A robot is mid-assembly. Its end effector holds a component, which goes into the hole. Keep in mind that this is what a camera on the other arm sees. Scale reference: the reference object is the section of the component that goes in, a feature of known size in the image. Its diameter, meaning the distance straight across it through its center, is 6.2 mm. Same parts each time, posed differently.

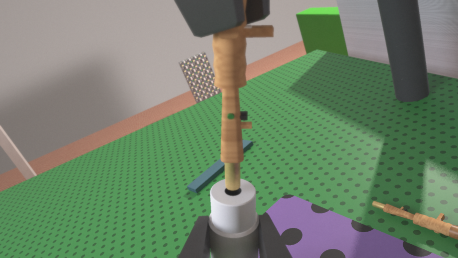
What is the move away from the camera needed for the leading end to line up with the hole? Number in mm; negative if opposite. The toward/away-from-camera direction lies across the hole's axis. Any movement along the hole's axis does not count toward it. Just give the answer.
0.0
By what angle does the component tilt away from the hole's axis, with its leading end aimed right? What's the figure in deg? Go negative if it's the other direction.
0
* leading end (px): [232, 185]
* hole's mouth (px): [233, 190]

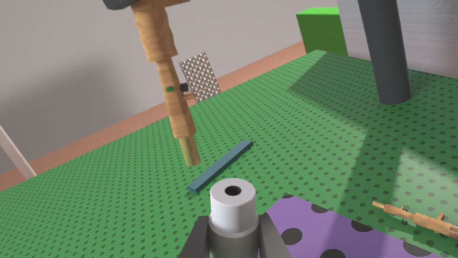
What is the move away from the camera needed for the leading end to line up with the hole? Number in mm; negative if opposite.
-5.2
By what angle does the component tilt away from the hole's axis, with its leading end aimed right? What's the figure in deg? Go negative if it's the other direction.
11
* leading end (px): [193, 162]
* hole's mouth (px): [233, 190]

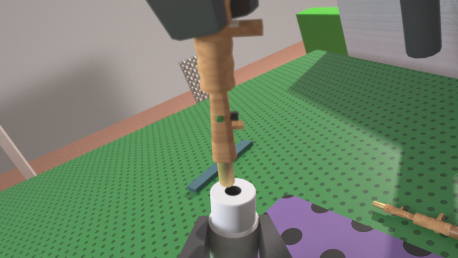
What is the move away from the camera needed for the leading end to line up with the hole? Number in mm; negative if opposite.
2.8
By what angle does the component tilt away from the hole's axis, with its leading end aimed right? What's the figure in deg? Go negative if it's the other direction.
2
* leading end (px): [227, 181]
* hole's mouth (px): [233, 190]

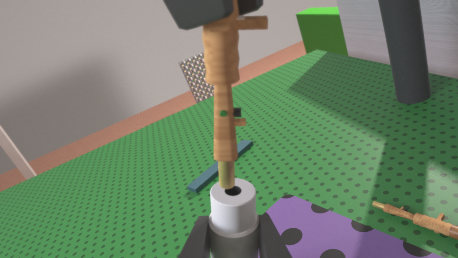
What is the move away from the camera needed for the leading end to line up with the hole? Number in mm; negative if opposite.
3.8
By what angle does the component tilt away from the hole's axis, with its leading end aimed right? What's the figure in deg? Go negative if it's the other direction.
0
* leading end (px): [227, 184]
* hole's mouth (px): [233, 190]
